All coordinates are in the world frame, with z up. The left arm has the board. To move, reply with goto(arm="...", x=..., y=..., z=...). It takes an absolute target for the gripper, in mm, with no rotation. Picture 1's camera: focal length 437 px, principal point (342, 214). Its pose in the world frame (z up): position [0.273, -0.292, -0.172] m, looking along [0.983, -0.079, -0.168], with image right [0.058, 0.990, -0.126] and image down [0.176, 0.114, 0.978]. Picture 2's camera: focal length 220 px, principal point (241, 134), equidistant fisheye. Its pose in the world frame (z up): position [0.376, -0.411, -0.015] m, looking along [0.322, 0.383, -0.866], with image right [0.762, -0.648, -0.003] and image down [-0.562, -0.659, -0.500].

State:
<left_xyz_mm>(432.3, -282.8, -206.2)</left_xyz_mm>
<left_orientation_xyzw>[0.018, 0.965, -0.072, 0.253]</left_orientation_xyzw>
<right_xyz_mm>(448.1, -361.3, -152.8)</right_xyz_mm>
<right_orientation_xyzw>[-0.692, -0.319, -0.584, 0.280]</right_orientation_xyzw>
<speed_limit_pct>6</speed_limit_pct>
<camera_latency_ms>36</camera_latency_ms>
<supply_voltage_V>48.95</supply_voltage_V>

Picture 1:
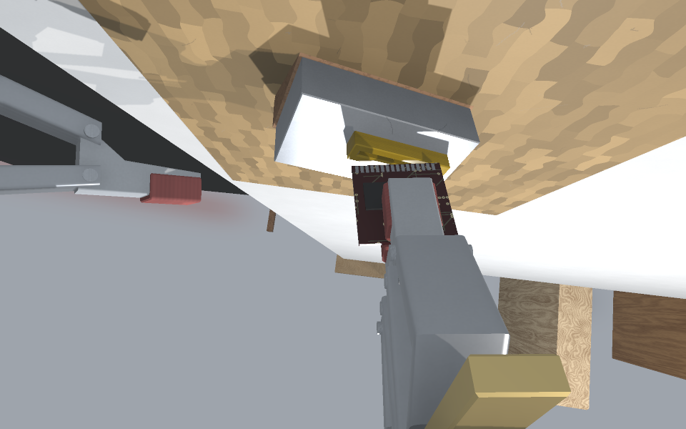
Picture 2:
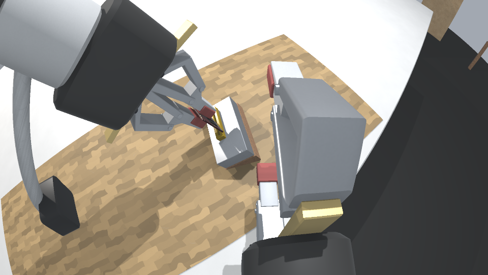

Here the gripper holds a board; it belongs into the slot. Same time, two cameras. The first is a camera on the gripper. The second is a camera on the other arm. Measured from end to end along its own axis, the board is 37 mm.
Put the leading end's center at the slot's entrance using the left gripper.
goto(arm="left", x=433.7, y=-281.1, z=-207.5)
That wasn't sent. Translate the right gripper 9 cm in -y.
goto(arm="right", x=448.1, y=-451.3, z=-152.8)
